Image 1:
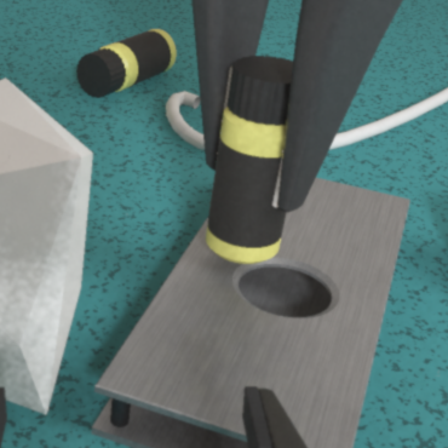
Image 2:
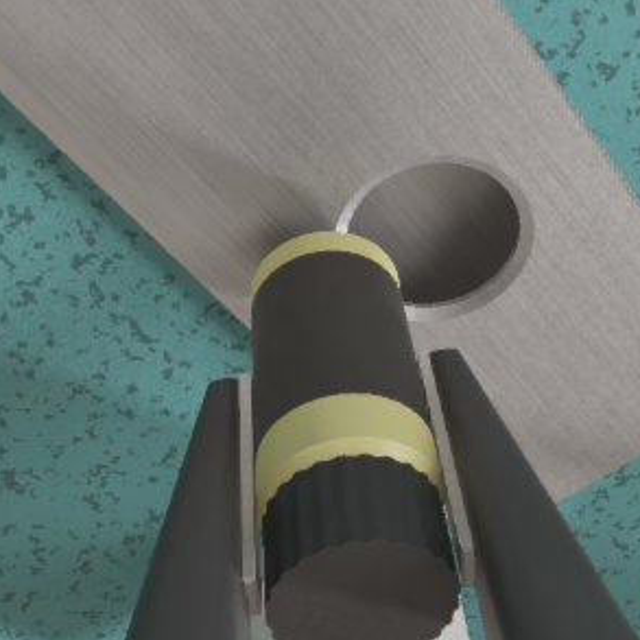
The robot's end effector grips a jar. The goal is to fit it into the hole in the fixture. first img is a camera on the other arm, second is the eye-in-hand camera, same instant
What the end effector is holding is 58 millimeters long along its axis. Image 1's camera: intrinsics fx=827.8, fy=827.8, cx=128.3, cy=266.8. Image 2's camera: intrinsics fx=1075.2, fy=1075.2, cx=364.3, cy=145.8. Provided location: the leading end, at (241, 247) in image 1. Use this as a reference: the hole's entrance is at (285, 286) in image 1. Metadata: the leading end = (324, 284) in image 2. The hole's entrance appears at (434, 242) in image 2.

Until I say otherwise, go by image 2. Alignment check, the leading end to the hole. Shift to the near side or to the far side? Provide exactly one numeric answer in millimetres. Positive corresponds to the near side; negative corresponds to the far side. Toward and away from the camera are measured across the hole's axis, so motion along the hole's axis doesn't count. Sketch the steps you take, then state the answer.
Image 2: leading end at (324, 284), hole at (434, 242)
Image 1: leading end at (241, 247), hole at (285, 286)
Let g be the gap along the axis, d the offset away from image 2's camera, and s the offset to the right in image 2
s ≈ -18.4 mm
In image 2 it looks 1.7 mm out along the axis: 0.6 g + 0.8 d + 0.07 s = 1.7
In image 1 it looks 9.0 mm out along the axis: 0.84 g - 0.46 d - 0.28 s = 9.0
Solving: g = 4.7 mm, d = 0.2 mm
Answer: 0.2
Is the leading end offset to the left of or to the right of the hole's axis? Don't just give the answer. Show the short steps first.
Leading end at (324, 284), hole at (434, 242)
Gap along the axis ≈ 4.6 mm
Pushed straight in, it lands at (322, 266)
Its miss has a component of 115.3 px left
Scale that way ≈ 6.26 px/mm
Offset = 115.3 / 6.26 = 18.4 mm
Answer: left
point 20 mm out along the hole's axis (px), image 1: (297, 229)
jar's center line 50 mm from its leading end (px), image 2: (356, 548)
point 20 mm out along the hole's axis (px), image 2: (457, 323)
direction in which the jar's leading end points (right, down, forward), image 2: [-0.11, -0.50, 0.86]
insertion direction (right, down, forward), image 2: [-0.11, -0.50, 0.86]
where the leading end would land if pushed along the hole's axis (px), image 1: (239, 259)
